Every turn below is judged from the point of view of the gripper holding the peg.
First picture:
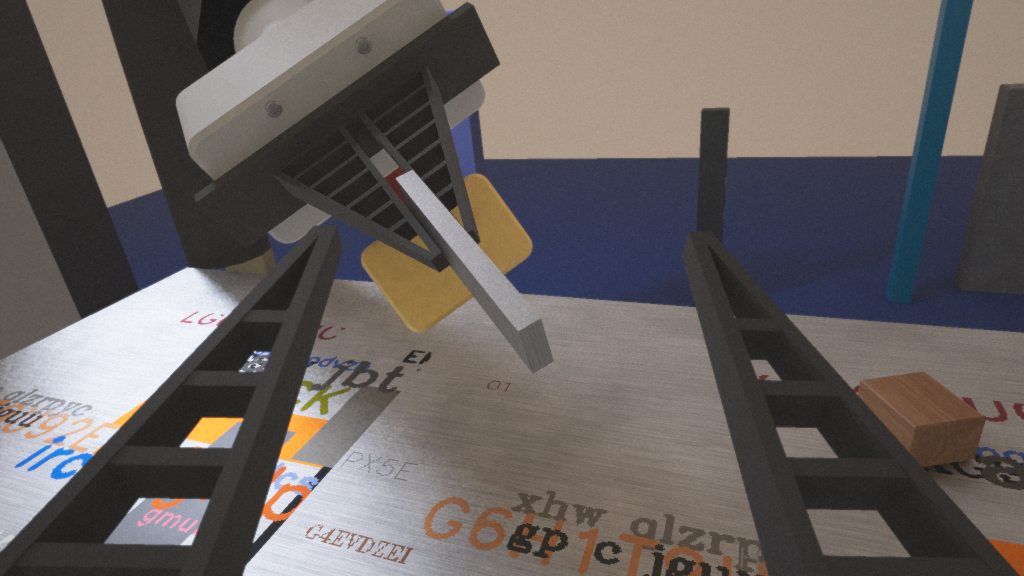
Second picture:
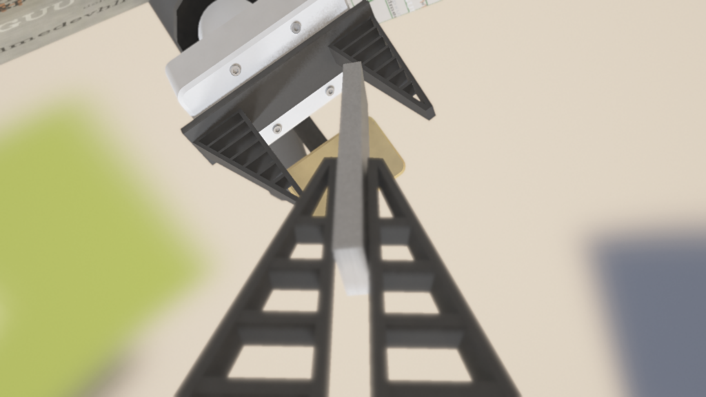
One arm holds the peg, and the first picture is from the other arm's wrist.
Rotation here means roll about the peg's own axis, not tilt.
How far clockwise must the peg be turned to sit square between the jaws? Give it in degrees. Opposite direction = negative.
+10
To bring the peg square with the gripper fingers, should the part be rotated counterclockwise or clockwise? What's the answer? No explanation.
Clockwise
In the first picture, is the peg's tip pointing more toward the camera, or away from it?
Toward
